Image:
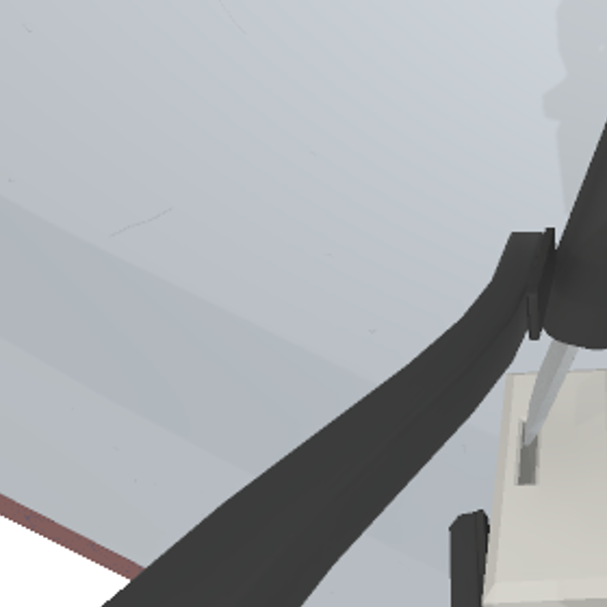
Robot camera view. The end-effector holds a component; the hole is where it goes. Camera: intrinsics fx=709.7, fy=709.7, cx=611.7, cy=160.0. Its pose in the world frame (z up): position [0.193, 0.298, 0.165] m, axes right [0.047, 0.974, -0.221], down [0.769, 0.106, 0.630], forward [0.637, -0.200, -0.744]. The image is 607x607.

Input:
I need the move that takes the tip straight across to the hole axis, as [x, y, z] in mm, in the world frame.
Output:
[-0.1, -0.1, 1.9]
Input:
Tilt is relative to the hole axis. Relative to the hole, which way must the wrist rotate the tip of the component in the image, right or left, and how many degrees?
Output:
Right, 20 degrees
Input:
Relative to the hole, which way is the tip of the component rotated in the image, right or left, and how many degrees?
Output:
Left, 20 degrees
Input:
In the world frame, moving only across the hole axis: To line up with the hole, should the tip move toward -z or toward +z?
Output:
+z
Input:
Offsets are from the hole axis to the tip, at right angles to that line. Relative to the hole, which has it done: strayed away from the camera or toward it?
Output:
away
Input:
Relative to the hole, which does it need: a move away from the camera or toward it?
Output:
toward
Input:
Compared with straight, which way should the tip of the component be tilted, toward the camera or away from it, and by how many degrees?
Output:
Toward the camera, 5°
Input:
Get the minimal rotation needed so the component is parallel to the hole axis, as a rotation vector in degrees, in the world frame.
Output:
[-1, 4, 20]
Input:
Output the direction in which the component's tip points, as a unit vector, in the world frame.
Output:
[0.93, -0.34, 0.13]
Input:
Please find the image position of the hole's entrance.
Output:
(528, 449)
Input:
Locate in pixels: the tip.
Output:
(528, 424)
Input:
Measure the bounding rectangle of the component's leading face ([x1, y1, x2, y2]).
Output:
[523, 403, 533, 446]
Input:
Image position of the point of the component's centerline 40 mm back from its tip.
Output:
(588, 291)
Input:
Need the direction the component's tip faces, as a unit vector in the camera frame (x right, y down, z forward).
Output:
[-0.31, 0.76, 0.56]
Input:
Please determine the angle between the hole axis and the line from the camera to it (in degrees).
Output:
33°
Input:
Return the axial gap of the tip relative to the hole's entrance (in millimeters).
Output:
5.8 mm
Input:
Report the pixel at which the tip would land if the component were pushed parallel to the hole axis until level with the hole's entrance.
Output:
(531, 440)
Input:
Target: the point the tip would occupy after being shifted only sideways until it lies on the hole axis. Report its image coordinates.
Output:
(525, 432)
